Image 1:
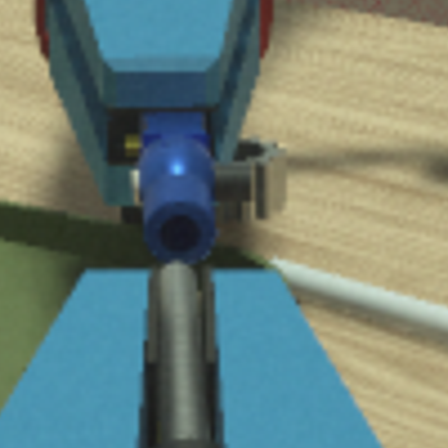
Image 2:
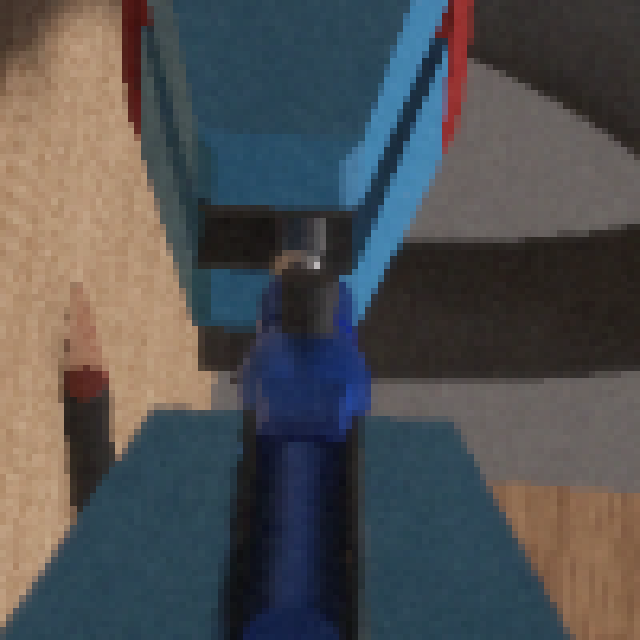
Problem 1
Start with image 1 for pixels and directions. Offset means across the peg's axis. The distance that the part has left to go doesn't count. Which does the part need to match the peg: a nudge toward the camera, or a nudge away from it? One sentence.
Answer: It needs a nudge away from the camera.
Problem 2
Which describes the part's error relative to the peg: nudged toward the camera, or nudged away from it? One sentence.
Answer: It's nudged toward the camera.
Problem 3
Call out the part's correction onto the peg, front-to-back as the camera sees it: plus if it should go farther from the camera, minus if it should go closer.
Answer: +1.3 mm
